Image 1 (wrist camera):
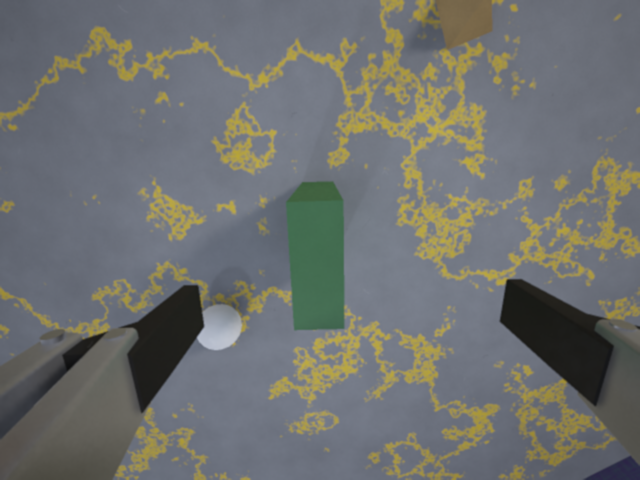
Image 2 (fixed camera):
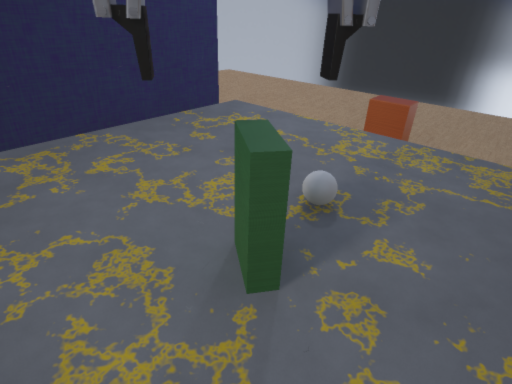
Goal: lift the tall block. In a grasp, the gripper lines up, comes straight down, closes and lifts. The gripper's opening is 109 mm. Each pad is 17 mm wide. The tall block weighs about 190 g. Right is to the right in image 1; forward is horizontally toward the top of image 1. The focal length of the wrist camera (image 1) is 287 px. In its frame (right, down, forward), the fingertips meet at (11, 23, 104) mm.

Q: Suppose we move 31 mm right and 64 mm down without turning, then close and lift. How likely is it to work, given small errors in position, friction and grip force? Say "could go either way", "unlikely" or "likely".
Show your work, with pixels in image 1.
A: Open fingertips: (299, 251) and (488, 247)
Their height above the table: 91 mm
Way in: a finger hits the tall block at (295, 284).
Answer: unlikely
